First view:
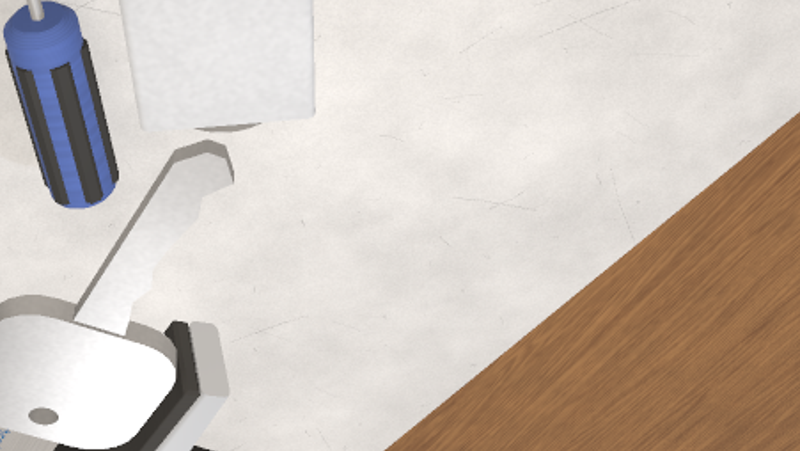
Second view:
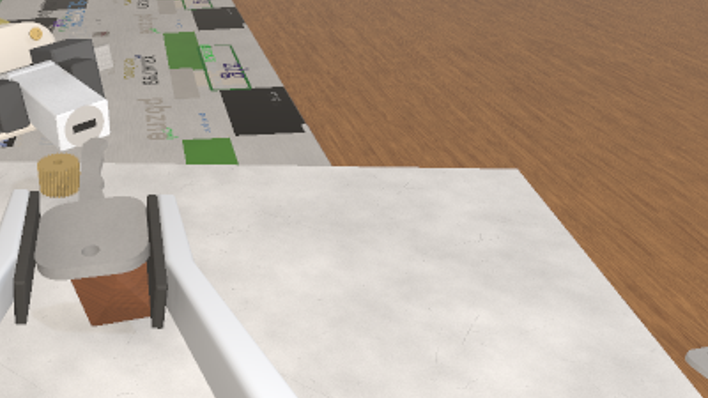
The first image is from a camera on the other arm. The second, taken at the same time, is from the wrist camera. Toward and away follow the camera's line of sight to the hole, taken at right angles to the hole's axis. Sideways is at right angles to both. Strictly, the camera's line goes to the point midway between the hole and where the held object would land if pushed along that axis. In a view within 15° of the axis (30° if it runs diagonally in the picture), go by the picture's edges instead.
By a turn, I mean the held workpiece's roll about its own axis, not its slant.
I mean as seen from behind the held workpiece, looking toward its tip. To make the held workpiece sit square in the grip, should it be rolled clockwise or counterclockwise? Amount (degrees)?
11° clockwise
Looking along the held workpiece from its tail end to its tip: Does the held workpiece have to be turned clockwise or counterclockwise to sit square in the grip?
clockwise
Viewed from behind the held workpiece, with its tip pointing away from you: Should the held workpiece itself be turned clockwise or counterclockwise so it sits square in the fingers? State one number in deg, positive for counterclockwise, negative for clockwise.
-11
